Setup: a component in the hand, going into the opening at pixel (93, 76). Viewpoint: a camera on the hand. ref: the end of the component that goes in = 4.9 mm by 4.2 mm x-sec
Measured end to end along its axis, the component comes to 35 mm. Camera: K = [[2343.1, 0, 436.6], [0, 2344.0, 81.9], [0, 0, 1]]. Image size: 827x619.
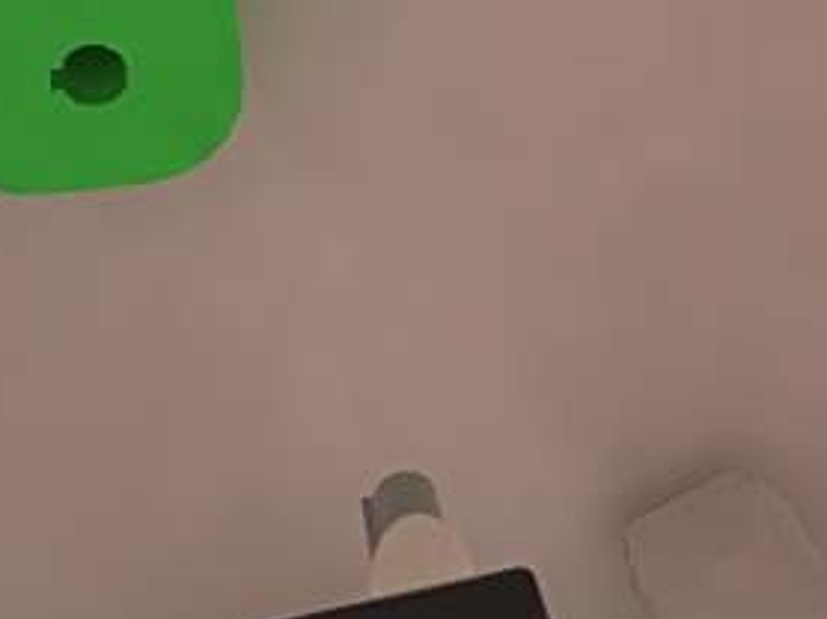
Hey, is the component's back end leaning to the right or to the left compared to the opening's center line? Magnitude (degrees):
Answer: 0°
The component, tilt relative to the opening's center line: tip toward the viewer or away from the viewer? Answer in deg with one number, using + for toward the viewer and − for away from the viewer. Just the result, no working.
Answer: 0
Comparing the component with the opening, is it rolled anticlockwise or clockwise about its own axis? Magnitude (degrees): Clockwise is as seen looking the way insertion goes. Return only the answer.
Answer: 4° anticlockwise
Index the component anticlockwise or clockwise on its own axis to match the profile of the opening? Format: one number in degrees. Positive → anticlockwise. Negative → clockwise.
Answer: -4
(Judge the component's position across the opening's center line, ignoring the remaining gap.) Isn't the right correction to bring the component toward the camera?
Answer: Yes
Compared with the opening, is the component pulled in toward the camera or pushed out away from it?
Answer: Pushed out
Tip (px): (404, 496)
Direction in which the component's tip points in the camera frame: [-0.14, -0.44, 0.89]
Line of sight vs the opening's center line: 25°
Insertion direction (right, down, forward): [-0.14, -0.43, 0.89]
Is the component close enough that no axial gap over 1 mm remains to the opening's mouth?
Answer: No
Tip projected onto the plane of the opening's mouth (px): (364, 305)
